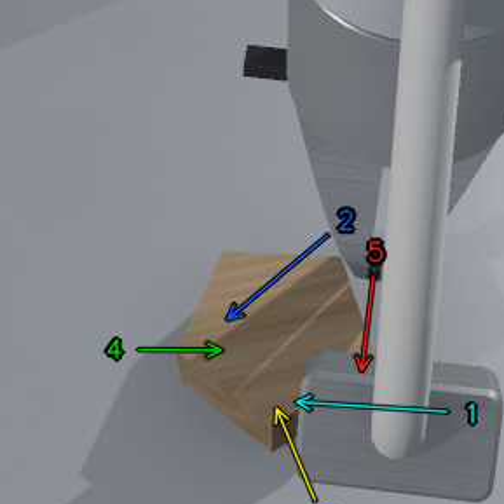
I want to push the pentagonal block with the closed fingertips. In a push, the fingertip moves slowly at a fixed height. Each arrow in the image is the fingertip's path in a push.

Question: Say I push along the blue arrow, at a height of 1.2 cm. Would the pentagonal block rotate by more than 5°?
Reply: Yes.
